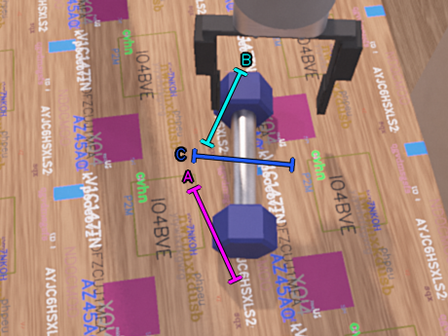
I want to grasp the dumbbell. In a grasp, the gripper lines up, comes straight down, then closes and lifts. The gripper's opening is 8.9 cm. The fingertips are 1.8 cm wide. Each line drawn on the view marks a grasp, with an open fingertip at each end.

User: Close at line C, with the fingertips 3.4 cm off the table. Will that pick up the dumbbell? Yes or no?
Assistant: No
